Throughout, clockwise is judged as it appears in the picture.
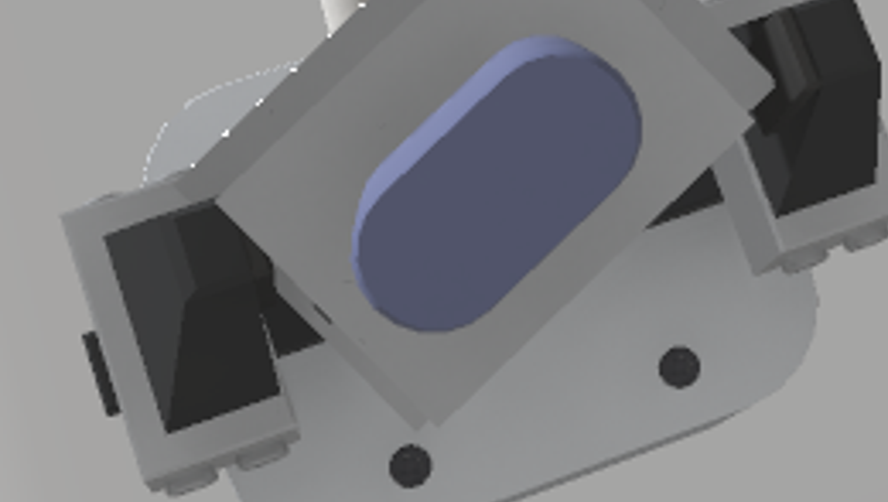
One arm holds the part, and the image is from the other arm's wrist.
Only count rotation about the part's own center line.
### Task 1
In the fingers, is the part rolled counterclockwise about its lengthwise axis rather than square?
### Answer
yes
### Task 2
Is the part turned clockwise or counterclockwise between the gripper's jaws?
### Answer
counterclockwise
